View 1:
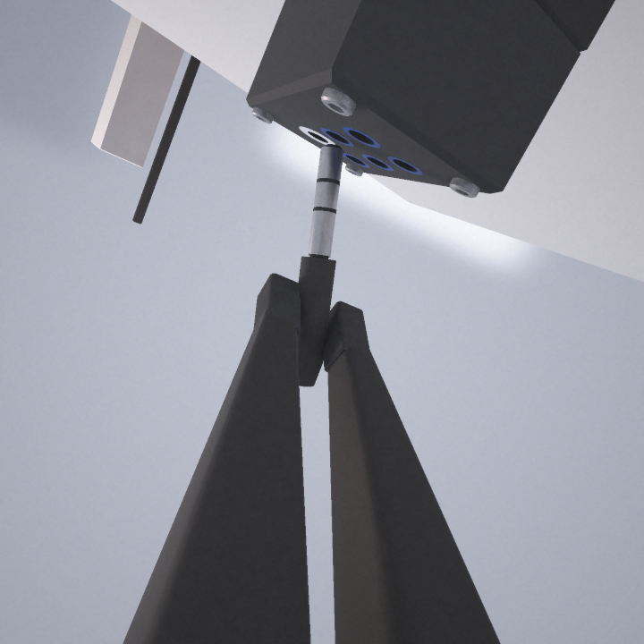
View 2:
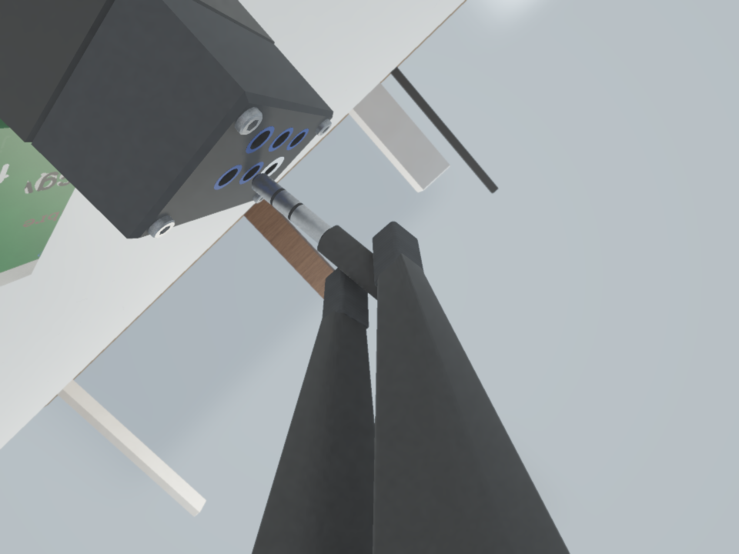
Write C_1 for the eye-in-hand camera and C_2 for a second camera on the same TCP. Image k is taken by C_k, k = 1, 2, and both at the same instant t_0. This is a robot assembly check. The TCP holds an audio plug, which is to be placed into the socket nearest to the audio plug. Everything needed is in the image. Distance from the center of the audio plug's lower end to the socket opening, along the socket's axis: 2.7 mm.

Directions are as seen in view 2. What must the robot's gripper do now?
Tilt the audio plug's back end 7° left and 19° farther from the camera, pivoting on its tip. Then slide it straight in.
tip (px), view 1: [332, 146]
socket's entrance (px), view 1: [337, 137]
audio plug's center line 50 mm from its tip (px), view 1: [310, 329]
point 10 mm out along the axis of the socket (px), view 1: [321, 172]
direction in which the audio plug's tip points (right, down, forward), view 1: [0.12, -0.99, -0.10]
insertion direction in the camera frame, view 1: [0.43, -0.87, -0.22]
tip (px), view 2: [257, 179]
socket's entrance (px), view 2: [251, 173]
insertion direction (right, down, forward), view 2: [-0.67, -0.73, -0.13]
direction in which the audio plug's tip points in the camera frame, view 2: [-0.76, -0.62, 0.20]
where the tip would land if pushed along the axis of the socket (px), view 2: [251, 173]
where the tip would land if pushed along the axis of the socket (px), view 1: [337, 137]
